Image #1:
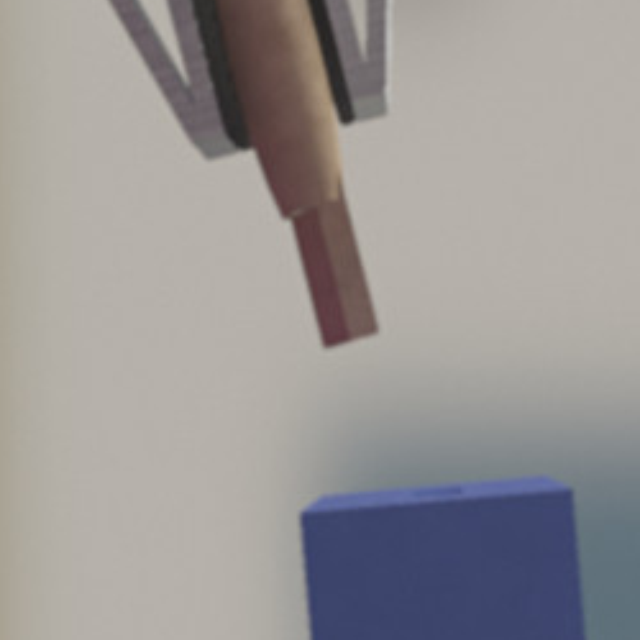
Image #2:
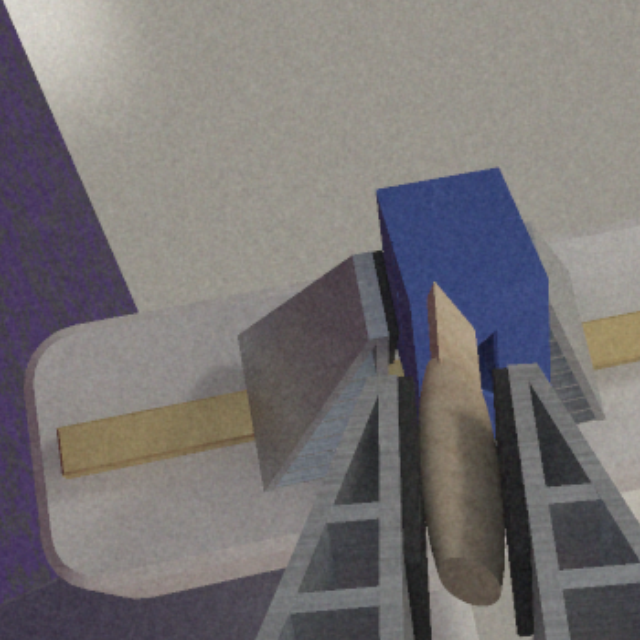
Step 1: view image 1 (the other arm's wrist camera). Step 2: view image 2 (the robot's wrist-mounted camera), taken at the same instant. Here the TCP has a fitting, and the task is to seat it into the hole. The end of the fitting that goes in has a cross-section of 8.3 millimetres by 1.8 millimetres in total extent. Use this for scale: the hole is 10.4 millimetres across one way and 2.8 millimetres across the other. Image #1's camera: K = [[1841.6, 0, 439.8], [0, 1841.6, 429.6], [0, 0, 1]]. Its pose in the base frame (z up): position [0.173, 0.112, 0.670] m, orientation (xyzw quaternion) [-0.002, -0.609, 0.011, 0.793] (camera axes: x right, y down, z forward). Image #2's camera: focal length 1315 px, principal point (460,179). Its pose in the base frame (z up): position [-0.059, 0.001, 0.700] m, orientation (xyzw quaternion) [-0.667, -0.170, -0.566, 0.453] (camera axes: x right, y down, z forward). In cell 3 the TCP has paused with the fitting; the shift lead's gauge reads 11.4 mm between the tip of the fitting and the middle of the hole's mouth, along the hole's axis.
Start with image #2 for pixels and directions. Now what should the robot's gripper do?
Tilt the fitting's back end 9.4 deg right, pivoting on its tip. Roll it 27.9 deg clockwise, as seen from its back end. Shift the fitting 1.8 mm right and 21.6 mm to the far side. Then guide it straight in.
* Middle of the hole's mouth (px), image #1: (435,492)
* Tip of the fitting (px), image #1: (347,342)
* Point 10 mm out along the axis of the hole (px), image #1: (422,343)
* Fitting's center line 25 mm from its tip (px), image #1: (267,30)
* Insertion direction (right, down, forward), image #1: [0.09, 1.00, 0.01]
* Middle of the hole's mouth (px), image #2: (484,368)
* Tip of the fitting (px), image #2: (447,308)
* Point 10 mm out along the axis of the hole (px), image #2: (505,427)
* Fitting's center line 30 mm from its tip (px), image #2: (466,542)
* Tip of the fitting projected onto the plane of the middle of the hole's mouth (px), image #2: (425,243)
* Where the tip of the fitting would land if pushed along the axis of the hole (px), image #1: (359,488)
